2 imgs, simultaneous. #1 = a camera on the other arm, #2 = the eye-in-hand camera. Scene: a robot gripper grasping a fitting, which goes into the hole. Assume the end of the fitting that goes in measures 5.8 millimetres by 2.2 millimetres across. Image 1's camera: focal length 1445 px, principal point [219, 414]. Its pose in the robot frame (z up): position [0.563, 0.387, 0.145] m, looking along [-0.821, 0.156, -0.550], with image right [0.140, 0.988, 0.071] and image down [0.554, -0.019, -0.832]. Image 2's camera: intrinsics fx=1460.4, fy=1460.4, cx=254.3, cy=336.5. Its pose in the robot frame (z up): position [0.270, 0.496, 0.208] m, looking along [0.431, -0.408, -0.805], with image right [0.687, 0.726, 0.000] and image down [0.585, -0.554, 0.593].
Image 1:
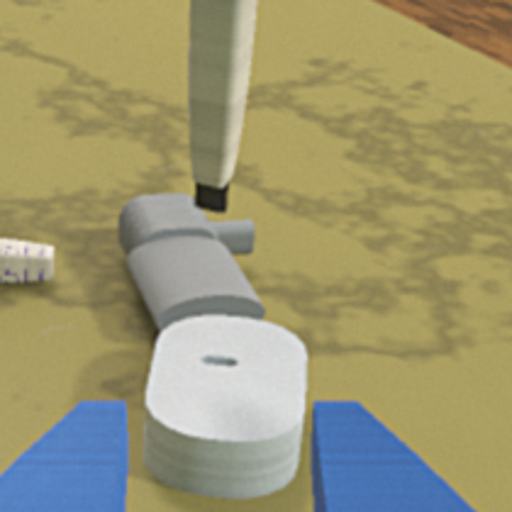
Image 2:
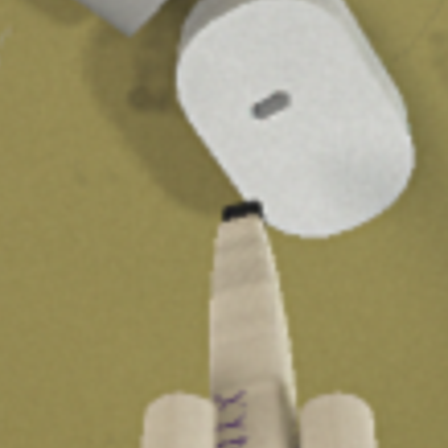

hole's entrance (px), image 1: [219, 360]
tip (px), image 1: [210, 208]
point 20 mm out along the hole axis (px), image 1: [227, 260]
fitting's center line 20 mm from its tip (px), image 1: [217, 99]
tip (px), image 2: [242, 208]
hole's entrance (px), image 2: [270, 107]
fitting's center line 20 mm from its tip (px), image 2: [248, 303]
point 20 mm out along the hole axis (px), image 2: [271, 174]
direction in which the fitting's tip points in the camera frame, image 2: [-0.04, -0.66, 0.75]
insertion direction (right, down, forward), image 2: [0.00, -0.59, 0.81]
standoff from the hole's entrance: 29 mm
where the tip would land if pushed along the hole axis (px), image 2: [243, 109]
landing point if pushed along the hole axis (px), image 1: [199, 353]

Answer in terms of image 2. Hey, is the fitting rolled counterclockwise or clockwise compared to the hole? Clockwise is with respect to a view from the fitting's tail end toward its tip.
clockwise

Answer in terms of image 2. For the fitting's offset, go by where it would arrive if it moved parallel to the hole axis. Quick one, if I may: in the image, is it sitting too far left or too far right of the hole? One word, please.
left

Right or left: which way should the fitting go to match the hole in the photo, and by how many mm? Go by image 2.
Right, 4 mm

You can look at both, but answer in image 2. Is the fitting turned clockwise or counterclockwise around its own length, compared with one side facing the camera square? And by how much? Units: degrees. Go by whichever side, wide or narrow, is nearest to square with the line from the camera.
Unclear from this view: somewhere between 7° counterclockwise and 35° counterclockwise. A closer look or another angle would help.

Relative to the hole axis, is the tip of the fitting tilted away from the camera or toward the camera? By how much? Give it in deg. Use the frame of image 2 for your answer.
toward, 5°

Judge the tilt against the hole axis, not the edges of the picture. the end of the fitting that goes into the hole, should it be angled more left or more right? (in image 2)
right

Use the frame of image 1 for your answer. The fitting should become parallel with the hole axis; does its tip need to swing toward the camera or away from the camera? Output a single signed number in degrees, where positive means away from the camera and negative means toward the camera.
-5

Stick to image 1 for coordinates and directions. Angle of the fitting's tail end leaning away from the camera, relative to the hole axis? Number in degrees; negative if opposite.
-5
